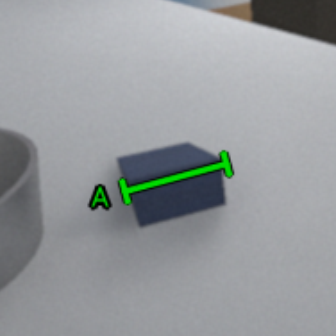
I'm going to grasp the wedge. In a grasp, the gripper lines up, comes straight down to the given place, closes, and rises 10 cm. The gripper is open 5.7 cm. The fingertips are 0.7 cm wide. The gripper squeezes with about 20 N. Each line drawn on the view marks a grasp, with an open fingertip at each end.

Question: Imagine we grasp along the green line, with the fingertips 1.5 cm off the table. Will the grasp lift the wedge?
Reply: Yes.
